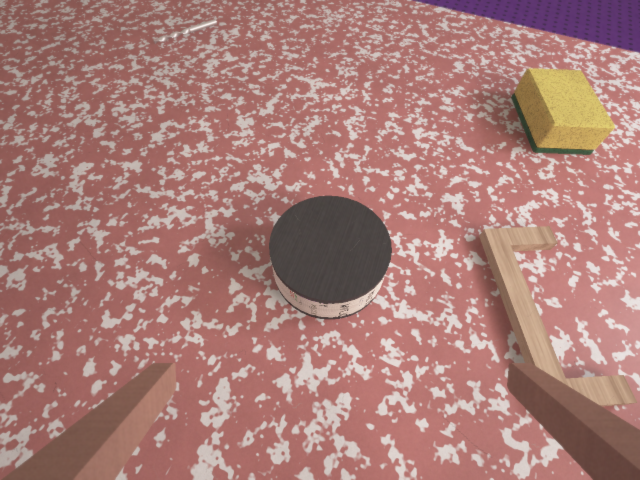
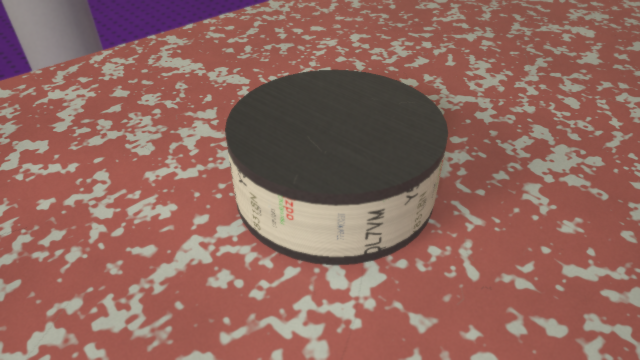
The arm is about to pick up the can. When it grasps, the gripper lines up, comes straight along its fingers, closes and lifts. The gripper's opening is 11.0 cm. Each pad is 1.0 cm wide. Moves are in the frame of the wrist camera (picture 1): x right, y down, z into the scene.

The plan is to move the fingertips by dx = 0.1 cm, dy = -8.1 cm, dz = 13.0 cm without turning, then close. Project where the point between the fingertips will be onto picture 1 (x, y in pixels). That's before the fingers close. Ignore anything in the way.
(332, 188)

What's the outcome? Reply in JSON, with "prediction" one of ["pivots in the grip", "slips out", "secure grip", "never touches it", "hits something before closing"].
{"prediction": "never touches it"}
